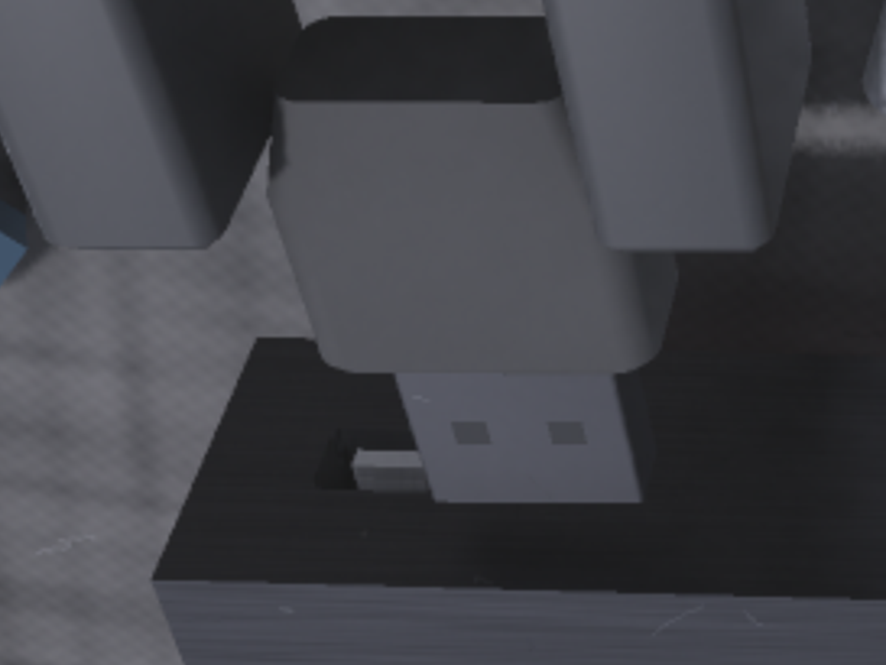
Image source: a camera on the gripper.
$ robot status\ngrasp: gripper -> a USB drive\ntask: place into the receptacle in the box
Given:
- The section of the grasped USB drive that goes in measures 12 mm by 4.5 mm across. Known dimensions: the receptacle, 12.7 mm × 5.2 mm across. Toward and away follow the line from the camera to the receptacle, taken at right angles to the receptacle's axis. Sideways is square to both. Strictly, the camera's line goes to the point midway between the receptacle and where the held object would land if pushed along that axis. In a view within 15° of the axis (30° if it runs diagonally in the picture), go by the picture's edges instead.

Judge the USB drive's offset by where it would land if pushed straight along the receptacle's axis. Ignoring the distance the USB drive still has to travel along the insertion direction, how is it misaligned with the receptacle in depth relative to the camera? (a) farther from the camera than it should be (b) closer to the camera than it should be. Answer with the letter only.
b
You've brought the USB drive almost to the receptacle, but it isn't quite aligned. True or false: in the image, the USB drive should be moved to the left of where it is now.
True
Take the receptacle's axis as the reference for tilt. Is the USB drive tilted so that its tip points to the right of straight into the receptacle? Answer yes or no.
yes
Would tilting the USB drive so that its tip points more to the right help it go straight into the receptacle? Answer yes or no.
no
